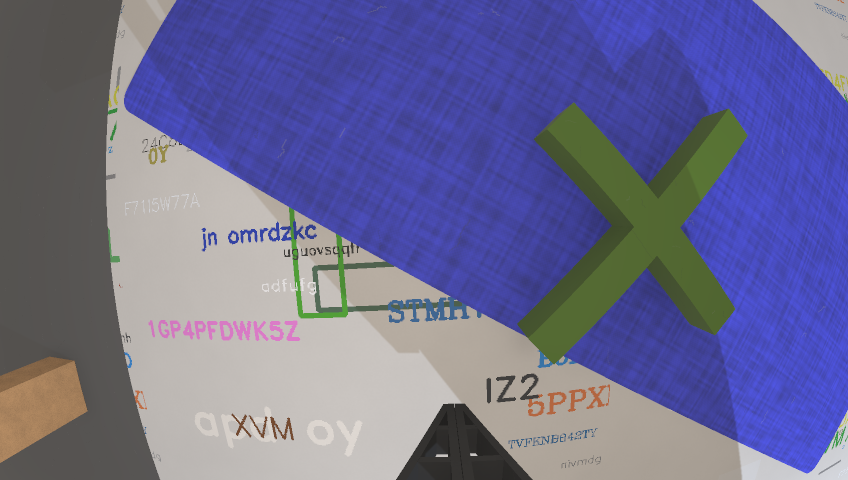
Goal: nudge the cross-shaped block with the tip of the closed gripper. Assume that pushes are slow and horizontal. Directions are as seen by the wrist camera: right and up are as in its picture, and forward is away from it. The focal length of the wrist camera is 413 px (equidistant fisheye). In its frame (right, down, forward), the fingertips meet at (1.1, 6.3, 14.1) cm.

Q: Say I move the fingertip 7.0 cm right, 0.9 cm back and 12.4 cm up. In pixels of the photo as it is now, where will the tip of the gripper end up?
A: (639, 78)

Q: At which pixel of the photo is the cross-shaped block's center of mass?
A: (645, 226)

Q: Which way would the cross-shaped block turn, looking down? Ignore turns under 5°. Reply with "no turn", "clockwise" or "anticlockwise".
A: clockwise
